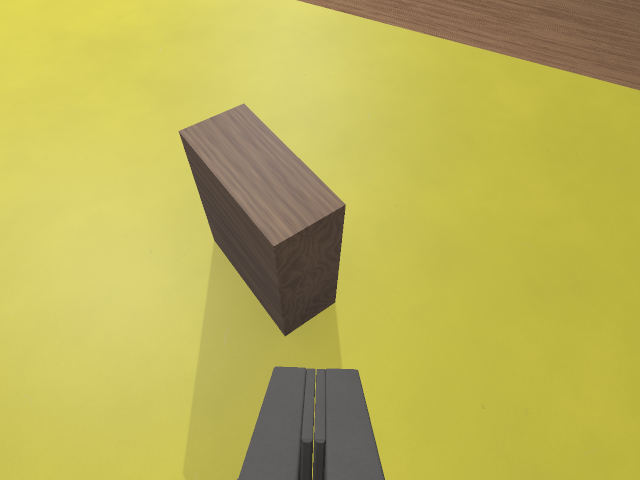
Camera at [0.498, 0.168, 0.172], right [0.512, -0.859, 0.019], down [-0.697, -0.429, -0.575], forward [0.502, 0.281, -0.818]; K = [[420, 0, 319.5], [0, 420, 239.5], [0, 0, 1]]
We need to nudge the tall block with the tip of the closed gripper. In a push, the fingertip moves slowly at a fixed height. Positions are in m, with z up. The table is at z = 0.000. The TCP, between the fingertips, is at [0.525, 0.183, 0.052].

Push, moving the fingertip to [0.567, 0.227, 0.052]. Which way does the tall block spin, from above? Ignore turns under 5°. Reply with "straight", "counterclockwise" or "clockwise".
straight
